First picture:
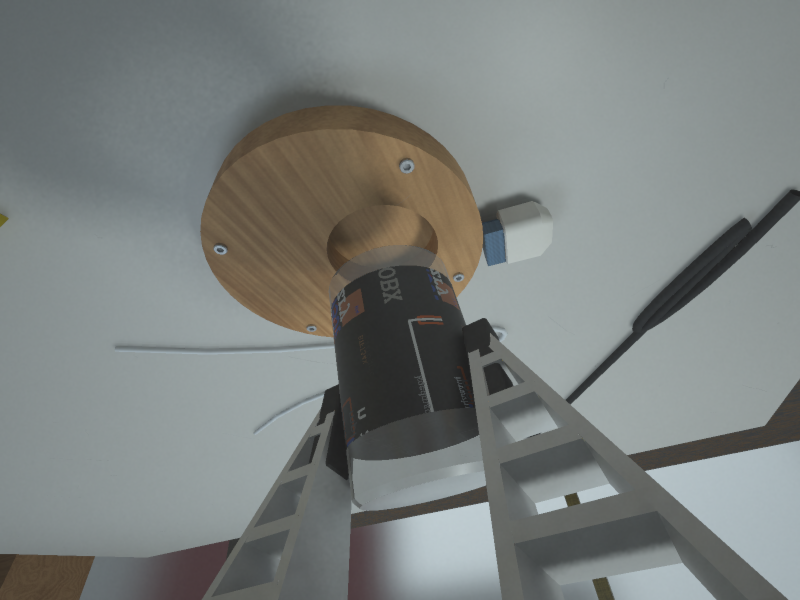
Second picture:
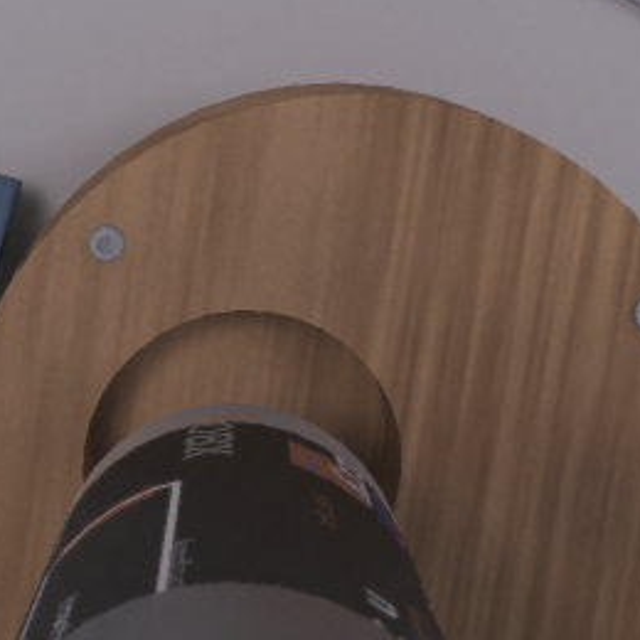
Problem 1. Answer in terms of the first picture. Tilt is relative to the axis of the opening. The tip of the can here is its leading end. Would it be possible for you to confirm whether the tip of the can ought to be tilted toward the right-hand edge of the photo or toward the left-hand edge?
It ought to be tilted toward the right-hand edge.
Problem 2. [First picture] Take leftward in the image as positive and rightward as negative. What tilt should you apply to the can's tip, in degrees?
-6.4°
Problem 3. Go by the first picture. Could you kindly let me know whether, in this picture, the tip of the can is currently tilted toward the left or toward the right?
The tip is tilted toward the left.
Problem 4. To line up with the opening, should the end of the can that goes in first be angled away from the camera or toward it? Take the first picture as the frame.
away
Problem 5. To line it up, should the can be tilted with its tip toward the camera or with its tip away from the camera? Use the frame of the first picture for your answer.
Tilt it 4.6° with its tip away from the camera.
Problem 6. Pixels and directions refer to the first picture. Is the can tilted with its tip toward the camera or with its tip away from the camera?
It's tilted 4.6° with its tip toward the camera.
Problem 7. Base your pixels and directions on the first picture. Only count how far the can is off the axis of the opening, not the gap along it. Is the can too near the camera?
Yes
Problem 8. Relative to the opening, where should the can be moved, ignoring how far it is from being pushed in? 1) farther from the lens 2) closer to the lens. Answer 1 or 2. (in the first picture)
1
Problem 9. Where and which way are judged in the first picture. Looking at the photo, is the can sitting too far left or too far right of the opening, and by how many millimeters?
Too far right, 1.0 mm
